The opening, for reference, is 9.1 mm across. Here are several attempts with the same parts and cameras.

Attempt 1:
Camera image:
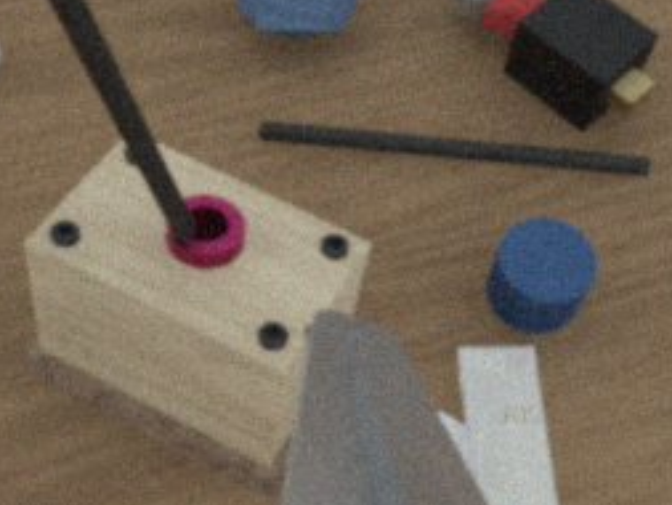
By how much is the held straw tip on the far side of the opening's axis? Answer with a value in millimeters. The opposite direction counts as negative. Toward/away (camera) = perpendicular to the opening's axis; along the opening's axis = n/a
-2.6
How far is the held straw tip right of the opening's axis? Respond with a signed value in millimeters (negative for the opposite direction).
-3.9
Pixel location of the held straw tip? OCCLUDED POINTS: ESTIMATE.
(184, 229)
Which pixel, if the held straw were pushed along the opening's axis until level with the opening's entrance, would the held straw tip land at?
(184, 232)
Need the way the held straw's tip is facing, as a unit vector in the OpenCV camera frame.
[0.17, 0.43, 0.89]
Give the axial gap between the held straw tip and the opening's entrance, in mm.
0.9 mm

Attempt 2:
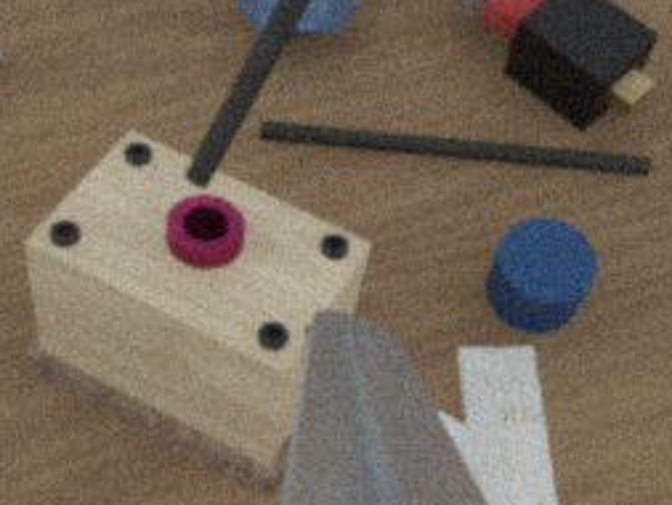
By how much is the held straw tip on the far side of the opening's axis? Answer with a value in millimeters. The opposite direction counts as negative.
-0.2
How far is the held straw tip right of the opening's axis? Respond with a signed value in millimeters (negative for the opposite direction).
-2.3
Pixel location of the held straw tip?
(195, 181)
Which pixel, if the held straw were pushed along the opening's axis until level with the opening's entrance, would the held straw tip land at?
(194, 223)
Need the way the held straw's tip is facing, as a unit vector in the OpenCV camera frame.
[-0.50, 0.77, 0.41]
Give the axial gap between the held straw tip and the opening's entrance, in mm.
11.6 mm

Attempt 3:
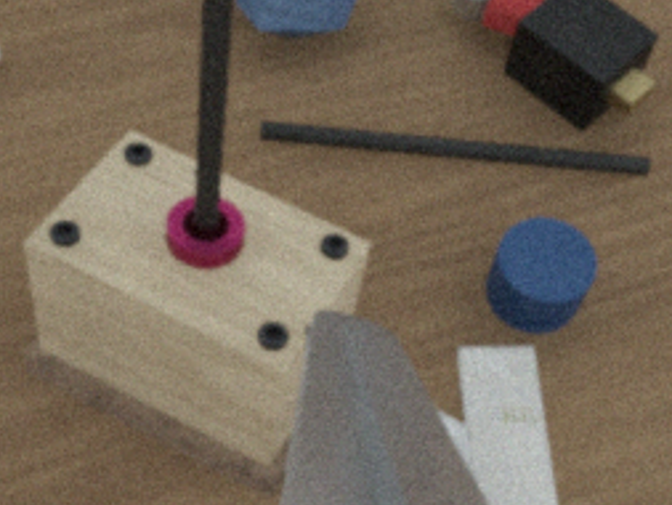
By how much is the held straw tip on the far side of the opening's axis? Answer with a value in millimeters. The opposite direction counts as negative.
0.0
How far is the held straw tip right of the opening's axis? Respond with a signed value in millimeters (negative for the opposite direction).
0.0
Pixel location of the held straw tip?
(206, 218)
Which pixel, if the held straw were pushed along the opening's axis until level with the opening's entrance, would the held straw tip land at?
(205, 223)
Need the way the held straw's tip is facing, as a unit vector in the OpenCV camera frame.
[-0.12, 0.57, 0.81]
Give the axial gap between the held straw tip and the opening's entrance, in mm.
1.5 mm

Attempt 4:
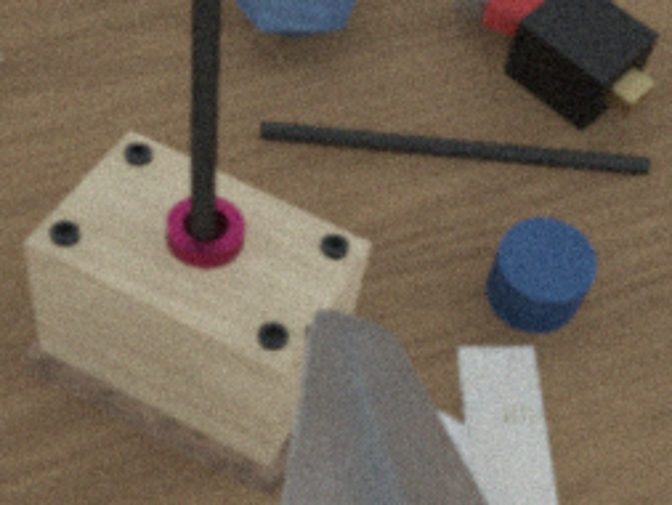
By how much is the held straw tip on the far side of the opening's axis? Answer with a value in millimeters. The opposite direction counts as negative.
-2.4
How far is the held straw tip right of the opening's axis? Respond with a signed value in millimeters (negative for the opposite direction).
-0.6
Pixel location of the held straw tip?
(202, 228)
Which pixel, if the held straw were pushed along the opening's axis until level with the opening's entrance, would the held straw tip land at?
(202, 233)
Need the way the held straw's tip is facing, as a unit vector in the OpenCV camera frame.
[-0.10, 0.60, 0.79]
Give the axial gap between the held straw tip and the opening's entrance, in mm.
1.2 mm

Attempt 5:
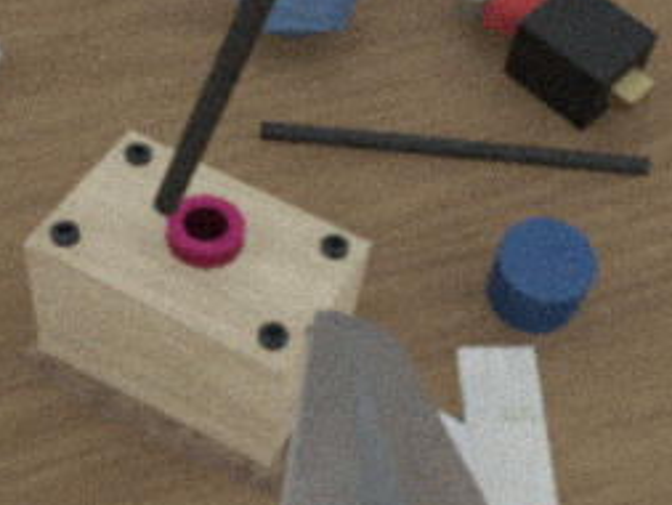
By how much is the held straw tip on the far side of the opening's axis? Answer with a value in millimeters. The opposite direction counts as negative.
-4.1
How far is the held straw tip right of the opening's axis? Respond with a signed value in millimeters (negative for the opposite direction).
-7.7
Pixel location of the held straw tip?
(164, 206)
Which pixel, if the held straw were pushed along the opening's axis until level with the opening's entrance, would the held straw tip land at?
(164, 238)
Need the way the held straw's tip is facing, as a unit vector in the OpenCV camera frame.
[-0.39, 0.51, 0.76]
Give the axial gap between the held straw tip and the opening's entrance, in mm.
8.7 mm

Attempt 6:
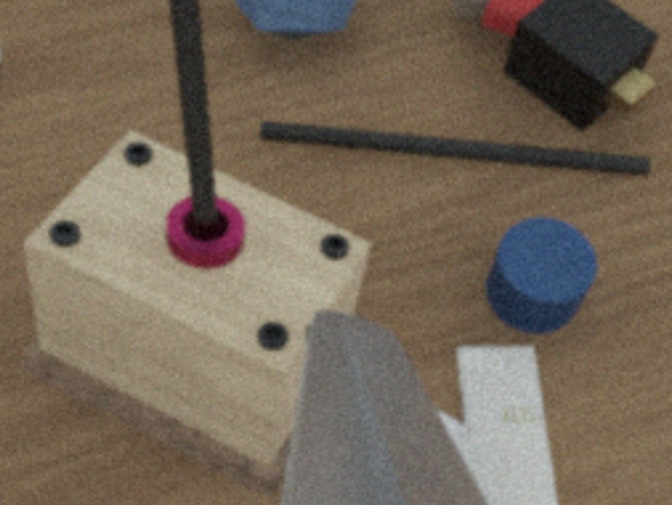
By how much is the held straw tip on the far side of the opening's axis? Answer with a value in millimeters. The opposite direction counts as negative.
-0.1
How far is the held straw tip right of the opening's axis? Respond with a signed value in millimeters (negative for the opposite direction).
-0.2
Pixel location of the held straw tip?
(205, 215)
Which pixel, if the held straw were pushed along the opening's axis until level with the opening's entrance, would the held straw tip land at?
(204, 224)
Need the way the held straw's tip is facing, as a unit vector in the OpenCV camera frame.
[-0.01, 0.62, 0.79]
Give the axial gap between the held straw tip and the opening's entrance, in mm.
2.5 mm

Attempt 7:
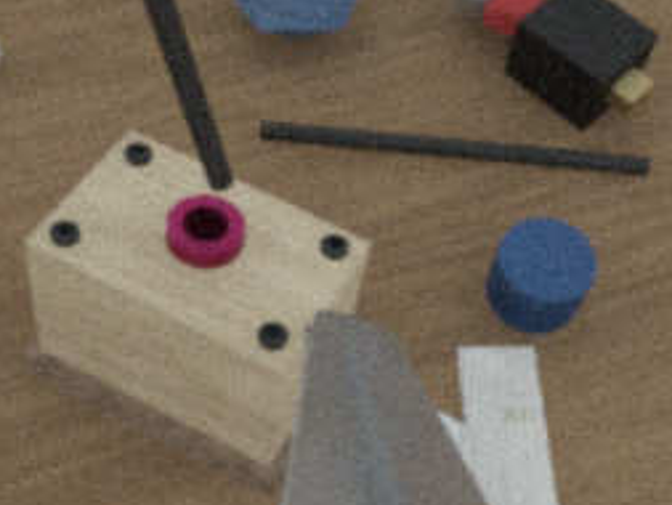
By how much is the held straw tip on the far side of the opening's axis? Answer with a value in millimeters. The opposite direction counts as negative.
+1.3
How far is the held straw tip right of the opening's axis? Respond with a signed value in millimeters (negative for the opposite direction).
+2.4
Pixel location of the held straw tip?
(221, 182)
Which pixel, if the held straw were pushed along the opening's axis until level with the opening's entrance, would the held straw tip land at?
(218, 219)
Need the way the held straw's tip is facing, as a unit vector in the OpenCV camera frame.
[0.18, 0.60, 0.78]
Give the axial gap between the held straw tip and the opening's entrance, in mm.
10.0 mm

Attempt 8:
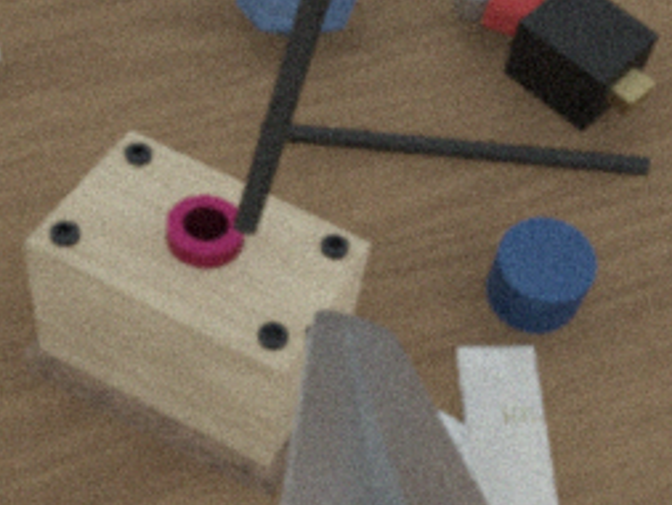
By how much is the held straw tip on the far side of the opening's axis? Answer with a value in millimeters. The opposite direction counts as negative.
-4.8
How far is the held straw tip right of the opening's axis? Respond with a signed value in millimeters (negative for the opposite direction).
+7.3
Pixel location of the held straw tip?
(244, 227)
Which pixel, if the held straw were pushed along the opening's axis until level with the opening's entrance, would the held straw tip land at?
(243, 246)
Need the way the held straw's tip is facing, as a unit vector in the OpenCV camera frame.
[-0.29, 0.71, 0.64]
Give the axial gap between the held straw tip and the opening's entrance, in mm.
5.2 mm
